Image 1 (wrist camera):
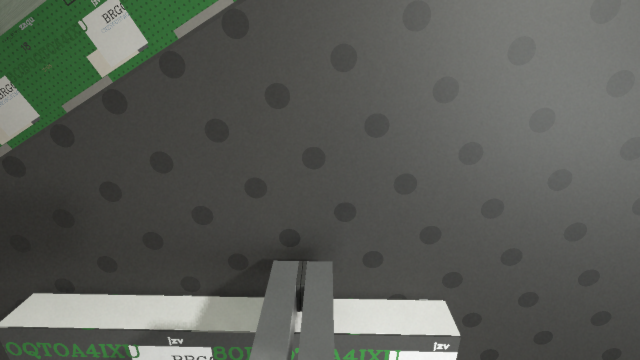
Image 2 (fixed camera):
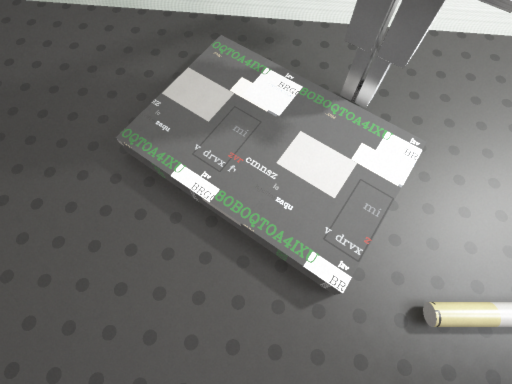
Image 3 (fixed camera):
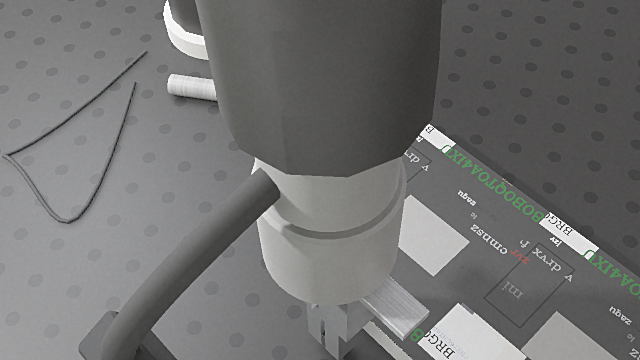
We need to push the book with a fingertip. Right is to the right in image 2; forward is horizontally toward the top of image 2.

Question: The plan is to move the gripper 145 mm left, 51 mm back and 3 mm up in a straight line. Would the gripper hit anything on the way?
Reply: Yes.
